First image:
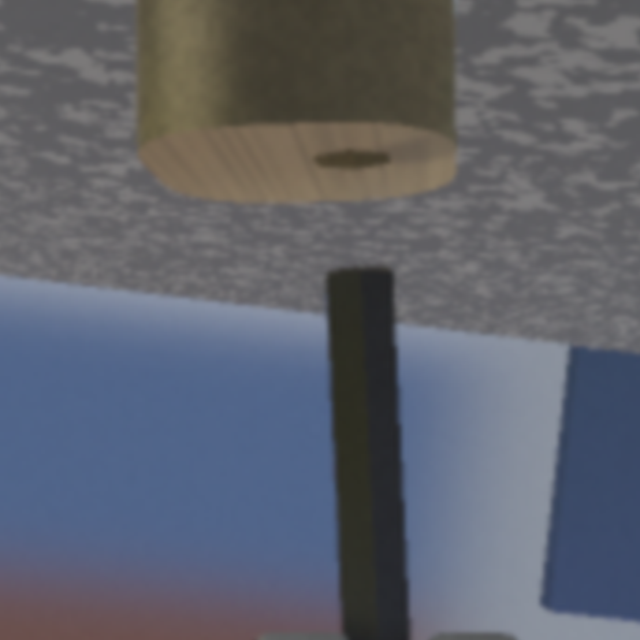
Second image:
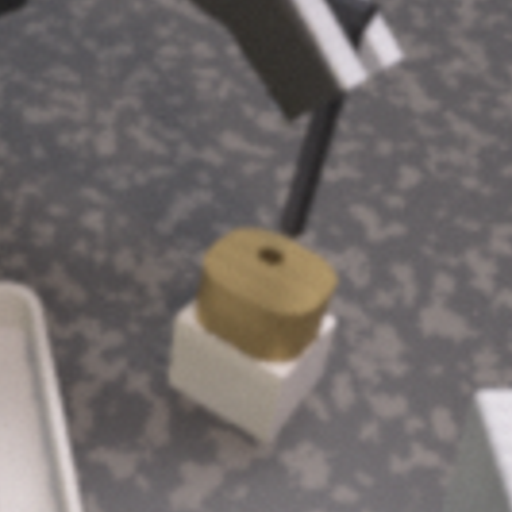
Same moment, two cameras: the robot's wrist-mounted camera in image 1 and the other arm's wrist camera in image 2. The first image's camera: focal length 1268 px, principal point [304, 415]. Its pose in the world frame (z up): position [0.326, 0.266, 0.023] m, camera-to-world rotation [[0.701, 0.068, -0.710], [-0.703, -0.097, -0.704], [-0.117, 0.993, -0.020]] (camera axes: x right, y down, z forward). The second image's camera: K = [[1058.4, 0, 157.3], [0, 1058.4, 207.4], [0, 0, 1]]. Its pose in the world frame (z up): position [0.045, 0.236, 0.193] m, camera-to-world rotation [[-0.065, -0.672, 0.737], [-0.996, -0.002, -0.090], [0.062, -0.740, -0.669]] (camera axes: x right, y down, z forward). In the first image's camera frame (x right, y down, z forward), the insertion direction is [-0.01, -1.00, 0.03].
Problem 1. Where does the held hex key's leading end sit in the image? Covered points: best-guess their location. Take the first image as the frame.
[358, 270]
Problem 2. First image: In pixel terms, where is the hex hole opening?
[351, 159]
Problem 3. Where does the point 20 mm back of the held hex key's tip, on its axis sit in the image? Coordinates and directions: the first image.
[368, 476]
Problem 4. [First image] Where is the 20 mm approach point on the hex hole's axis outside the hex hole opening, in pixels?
[354, 370]
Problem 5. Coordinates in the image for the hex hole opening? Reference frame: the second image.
[270, 256]
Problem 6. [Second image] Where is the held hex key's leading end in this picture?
[290, 231]
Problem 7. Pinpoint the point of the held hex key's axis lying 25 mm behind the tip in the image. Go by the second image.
[314, 150]
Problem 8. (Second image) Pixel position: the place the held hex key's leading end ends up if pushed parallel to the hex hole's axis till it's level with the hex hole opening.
[282, 261]
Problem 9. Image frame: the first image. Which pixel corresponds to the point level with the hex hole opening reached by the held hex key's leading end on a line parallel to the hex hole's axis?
[356, 167]
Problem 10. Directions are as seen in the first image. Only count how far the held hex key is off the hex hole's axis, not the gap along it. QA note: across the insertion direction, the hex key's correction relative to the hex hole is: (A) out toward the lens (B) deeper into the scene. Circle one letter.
A
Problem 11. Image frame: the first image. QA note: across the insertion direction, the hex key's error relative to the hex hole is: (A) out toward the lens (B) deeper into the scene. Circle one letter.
B
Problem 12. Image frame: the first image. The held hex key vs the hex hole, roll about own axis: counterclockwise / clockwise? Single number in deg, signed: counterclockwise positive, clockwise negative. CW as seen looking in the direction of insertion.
-6
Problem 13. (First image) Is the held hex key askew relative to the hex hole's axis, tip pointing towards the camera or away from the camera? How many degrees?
1° towards
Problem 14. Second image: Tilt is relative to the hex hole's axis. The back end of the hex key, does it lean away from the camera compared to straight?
Yes
